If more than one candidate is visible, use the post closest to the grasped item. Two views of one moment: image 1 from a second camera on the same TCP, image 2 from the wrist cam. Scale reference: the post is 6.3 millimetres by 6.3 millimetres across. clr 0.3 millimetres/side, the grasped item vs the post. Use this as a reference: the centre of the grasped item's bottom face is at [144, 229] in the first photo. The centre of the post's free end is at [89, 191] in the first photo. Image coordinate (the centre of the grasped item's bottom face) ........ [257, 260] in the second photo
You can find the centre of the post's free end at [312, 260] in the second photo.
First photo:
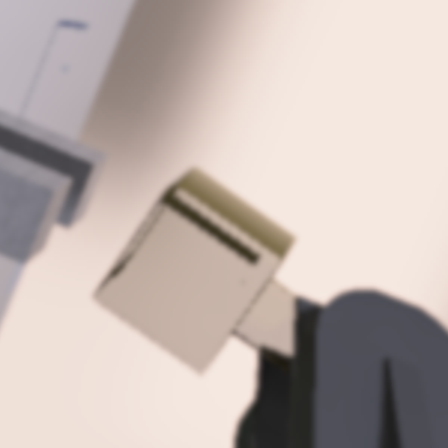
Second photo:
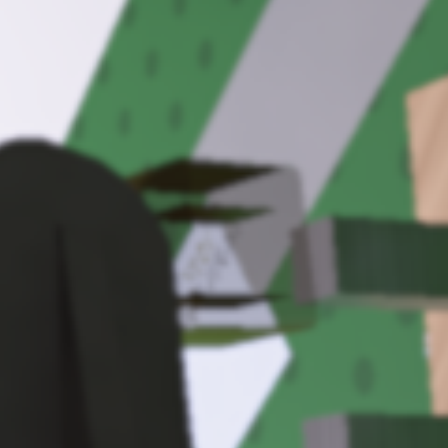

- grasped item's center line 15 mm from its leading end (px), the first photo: [282, 326]
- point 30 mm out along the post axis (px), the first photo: [399, 322]
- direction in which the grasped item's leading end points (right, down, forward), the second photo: [0.82, 0.10, 0.57]
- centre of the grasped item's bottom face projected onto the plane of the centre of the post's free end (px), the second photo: [320, 263]
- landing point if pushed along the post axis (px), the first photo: [83, 204]

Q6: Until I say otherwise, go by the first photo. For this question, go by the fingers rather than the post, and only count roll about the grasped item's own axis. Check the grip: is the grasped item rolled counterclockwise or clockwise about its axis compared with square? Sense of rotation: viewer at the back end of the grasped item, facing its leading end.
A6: clockwise

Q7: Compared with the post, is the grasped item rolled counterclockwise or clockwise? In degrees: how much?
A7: counterclockwise, 2°

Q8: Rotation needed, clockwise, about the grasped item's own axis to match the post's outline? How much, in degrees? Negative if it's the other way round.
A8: 2

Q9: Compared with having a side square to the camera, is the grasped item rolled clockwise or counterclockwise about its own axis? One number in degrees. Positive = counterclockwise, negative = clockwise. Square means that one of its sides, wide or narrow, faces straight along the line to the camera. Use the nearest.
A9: 16

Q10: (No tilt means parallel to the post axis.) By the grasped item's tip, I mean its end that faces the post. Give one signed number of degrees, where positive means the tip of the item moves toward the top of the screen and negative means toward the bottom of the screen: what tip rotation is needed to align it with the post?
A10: -12

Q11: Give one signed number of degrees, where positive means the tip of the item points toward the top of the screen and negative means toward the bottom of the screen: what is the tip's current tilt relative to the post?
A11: 12

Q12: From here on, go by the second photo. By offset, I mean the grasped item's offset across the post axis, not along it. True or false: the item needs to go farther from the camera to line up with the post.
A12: True

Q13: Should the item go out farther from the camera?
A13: Yes
